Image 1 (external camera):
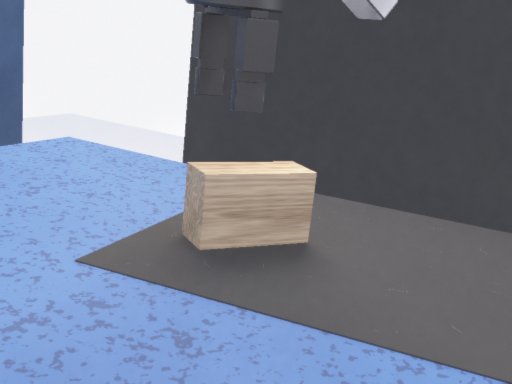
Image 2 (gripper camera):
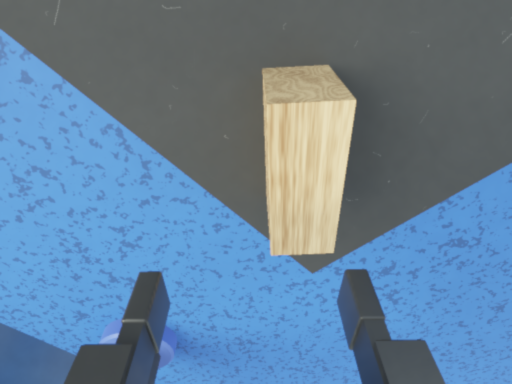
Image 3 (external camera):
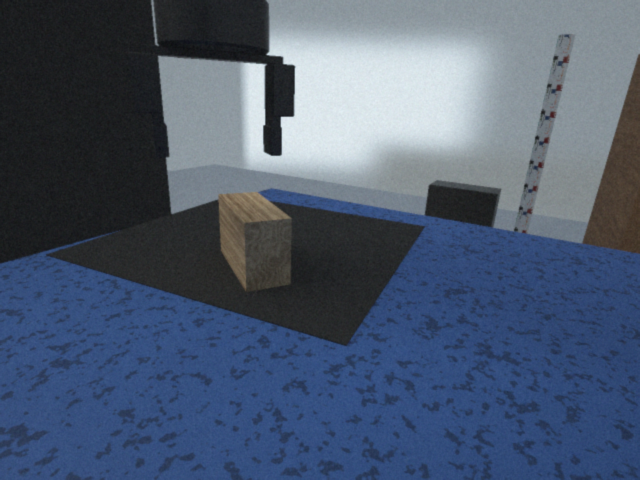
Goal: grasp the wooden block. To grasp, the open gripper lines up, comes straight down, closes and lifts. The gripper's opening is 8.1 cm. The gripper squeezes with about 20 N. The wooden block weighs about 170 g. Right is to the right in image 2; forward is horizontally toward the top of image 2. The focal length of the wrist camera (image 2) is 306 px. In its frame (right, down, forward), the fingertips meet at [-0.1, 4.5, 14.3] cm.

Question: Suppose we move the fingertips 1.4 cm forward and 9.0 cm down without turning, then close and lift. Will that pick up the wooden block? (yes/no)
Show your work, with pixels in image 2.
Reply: Open fingertips: [192, 163] and [311, 162]
Their height above the table: 2.5 cm
Way in: a finger hits the wooden block at [321, 212].
Answer: no
